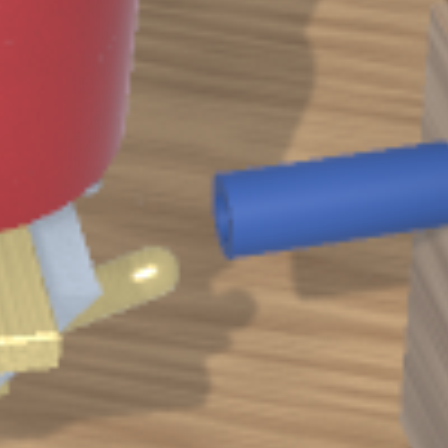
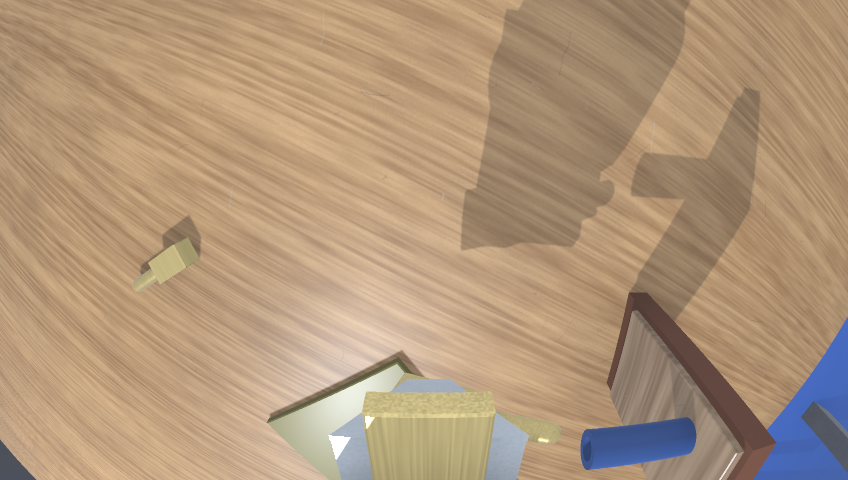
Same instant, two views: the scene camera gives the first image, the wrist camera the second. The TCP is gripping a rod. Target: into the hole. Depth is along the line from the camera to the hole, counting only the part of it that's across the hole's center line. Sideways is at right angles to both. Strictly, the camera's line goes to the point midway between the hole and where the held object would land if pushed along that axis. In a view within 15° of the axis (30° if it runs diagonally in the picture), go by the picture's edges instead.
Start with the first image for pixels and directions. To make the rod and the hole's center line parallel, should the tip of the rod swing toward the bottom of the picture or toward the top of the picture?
down
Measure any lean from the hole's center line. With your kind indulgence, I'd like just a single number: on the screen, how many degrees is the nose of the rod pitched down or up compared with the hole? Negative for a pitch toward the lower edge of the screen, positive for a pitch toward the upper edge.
+12°
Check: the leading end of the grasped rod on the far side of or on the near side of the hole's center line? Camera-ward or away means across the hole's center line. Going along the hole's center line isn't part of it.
far side
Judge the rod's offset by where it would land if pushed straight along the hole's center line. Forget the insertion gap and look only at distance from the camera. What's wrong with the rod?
Too far from the camera.
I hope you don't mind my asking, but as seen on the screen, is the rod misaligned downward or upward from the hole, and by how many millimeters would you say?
Downward, 6 mm
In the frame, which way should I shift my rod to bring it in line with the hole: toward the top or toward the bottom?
top
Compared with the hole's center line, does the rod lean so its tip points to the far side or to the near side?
near side
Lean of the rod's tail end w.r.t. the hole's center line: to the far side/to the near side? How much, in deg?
far side, 12°
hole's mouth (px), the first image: [222, 216]
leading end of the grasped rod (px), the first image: [177, 262]
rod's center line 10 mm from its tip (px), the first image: [114, 286]
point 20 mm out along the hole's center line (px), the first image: [88, 236]
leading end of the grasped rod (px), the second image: [560, 435]
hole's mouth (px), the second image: [587, 449]
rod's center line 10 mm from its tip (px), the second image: [529, 429]
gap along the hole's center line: 7 mm
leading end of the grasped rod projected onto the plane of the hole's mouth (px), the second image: [581, 433]
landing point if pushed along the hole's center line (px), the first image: [222, 255]
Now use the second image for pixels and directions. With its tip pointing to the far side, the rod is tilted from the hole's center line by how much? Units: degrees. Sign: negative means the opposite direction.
-11
